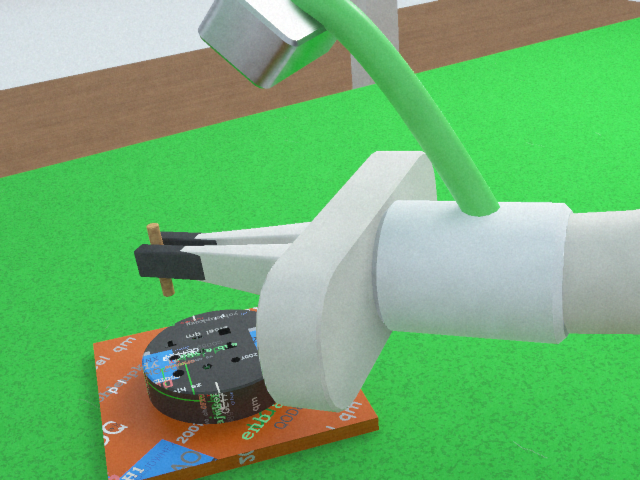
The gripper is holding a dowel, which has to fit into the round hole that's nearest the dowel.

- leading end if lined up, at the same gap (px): (164, 296)
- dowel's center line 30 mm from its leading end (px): (155, 238)
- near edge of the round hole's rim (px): (179, 376)
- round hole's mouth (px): (178, 373)
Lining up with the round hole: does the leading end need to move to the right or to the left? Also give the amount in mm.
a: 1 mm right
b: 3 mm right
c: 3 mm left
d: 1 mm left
c
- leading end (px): (169, 294)
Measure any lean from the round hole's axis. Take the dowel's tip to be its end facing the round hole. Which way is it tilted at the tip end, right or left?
right
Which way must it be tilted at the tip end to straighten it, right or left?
left
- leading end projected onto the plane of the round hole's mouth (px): (183, 370)
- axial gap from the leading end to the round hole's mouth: 45 mm
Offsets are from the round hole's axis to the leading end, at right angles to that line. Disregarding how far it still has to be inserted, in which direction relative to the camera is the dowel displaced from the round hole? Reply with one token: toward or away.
away
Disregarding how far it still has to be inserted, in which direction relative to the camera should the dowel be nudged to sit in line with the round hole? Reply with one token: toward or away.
toward
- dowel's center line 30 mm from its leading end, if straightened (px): (159, 239)
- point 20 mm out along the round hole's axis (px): (172, 340)
